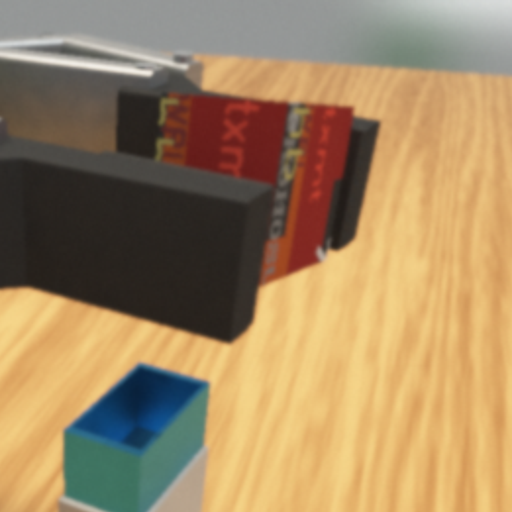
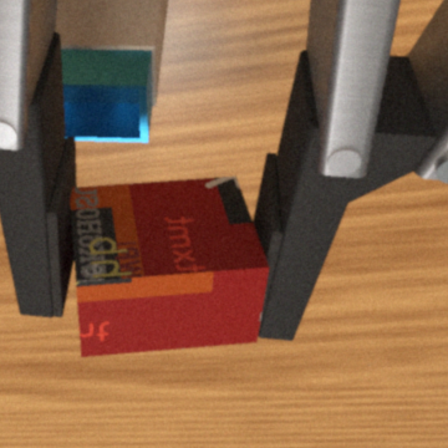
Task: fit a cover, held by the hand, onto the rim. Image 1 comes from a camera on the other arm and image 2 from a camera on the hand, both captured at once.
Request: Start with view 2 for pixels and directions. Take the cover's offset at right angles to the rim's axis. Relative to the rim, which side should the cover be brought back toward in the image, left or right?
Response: Left
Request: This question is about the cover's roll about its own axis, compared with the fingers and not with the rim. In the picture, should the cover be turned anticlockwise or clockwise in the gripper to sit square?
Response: clockwise
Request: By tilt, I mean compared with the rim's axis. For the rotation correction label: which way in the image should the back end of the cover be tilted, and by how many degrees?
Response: Left, 11°
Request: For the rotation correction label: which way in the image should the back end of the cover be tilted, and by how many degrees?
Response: Left, 11°
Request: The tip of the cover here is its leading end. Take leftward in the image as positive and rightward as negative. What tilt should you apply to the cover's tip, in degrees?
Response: -11°
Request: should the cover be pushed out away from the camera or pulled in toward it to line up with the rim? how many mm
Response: pulled in toward the camera, 6.4 mm
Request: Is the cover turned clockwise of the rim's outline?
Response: Yes.
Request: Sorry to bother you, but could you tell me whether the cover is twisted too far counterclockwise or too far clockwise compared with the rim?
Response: Clockwise
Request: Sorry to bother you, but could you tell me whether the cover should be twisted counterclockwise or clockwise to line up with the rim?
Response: Counterclockwise
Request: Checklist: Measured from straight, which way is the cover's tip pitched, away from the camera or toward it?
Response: The tip is pitched 5° away from the camera.
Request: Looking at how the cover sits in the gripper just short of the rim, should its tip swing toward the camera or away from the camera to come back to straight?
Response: Its tip should swing 5° toward the camera.
